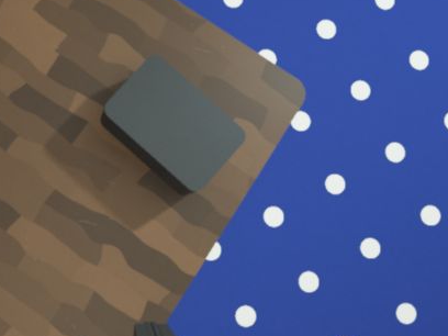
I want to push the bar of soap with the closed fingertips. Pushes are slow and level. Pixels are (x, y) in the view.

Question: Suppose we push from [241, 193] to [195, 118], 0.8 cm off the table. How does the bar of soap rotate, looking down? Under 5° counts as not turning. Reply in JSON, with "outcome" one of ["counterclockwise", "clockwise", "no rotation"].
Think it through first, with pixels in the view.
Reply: In the view, it goes mostly up.
The center of mass is at [170, 127].
The push's line passes right of the center of mass.
Pushing up, right of the center of mass, turns it counterclockwise.
Answer: {"outcome": "counterclockwise"}
